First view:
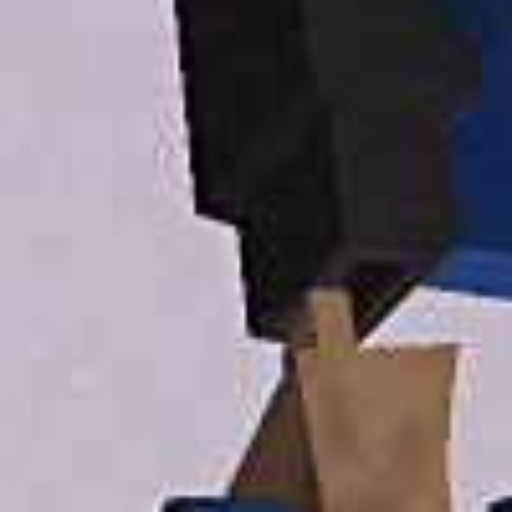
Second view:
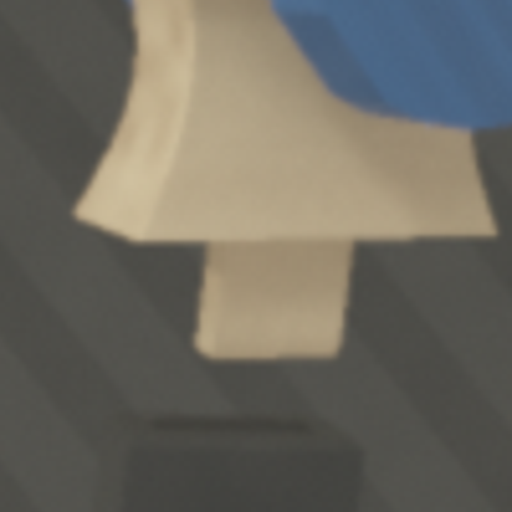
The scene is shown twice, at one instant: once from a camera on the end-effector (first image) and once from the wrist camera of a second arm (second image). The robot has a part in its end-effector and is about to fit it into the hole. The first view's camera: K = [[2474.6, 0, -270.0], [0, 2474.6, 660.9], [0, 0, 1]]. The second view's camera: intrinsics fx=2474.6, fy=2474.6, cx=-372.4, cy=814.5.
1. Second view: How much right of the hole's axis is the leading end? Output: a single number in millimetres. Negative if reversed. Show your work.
Leading end at (267, 353), hole at (230, 425)
Gap along the axis ≈ 2.7 mm
Pushed straight in, it lands at (260, 411)
Its miss has a component of 27.9 px right
Scale that way ≈ 22.46 px/mm
Offset = 27.9 / 22.46 = 1.2 mm
Final answer: 1.2
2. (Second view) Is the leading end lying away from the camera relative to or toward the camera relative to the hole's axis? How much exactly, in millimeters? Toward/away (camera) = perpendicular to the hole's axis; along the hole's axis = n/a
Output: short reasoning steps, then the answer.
The second view: leading end at (267, 353), hole at (230, 425)
The first view: leading end at (313, 320), hole at (351, 299)
Let g be the gap along the axis, d the offset away from the second view's camera, and s the offset to the right in the second view
s ≈ 1.2 mm
In the second view it looks 3.4 mm out along the axis: 0.98 g + 0.19 d = 3.4
In the first view it looks -1.9 mm across the axis (right is positive): -0.71 d + 0.71 s = -1.9
Solving: g = 2.7 mm, d = 3.9 mm
Final answer: away, 3.9 mm
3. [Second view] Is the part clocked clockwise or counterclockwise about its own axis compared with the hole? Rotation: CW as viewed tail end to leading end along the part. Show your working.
Across its leading end, its midline runs from (204, 355) to (328, 351)
Matched to the hole, that would run from (199, 351) to (334, 354)
So it's rolled about 13° counterclockwise
Final answer: counterclockwise
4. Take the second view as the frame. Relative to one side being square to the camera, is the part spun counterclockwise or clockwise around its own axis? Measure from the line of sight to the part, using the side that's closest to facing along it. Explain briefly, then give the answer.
Across its leading end, its midline runs from (204, 355) to (328, 351)
Square to the camera, that would run from (197, 348) to (337, 358)
So it's rolled about 29° counterclockwise
Final answer: counterclockwise
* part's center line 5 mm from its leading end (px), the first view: (327, 417)
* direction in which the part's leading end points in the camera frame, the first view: [-0.05, -0.94, 0.34]
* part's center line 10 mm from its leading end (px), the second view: (294, 129)
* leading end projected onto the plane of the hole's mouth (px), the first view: (307, 269)
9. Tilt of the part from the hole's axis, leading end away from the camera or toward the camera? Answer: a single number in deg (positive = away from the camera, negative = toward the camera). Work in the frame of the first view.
-1
